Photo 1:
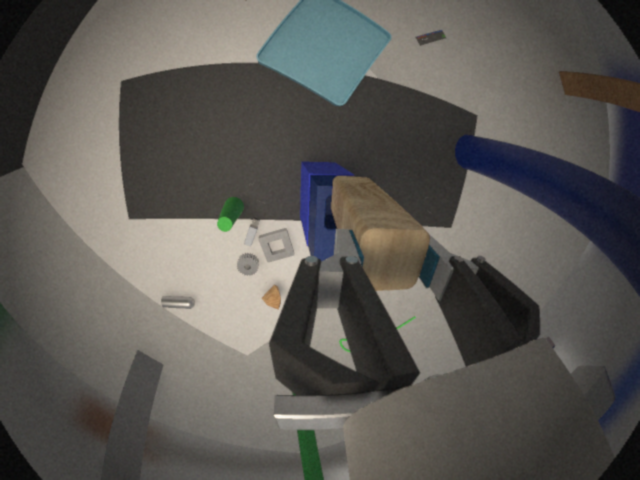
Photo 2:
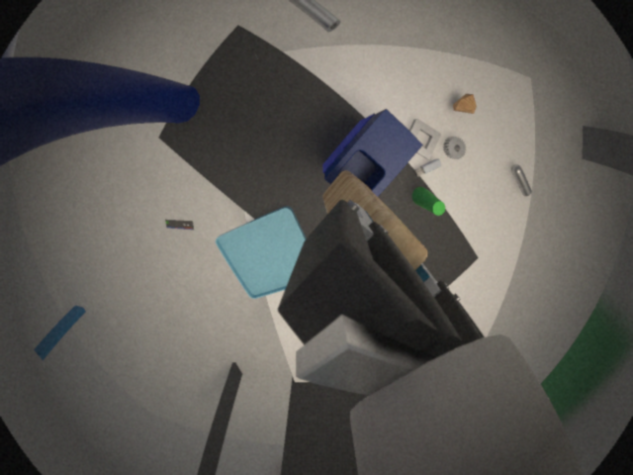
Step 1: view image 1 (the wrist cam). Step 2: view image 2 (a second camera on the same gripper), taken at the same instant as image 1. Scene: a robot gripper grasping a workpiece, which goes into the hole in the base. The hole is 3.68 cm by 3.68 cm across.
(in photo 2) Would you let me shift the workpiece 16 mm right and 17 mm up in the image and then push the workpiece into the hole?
Not yet. Swing the workpiece's rear end 5° left and 4° up in the image, pivoting on its tip. Then make that move, and guide it straight in.
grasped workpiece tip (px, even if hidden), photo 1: (351, 195)
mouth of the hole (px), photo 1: (343, 212)
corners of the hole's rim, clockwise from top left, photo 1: (326, 195), (362, 195), (358, 229), (324, 229)
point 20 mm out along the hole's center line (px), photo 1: (348, 220)
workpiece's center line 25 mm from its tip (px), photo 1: (356, 203)
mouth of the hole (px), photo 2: (361, 174)
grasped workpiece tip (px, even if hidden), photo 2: (347, 194)
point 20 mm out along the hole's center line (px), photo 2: (365, 177)
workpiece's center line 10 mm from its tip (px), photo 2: (349, 197)
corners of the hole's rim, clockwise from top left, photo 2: (359, 147), (387, 172), (363, 199), (335, 176)
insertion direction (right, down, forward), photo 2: [0.03, -0.41, 0.91]
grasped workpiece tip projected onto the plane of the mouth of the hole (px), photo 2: (345, 190)
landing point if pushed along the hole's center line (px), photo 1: (346, 190)

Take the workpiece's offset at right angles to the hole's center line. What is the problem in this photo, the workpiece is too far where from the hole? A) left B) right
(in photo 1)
B
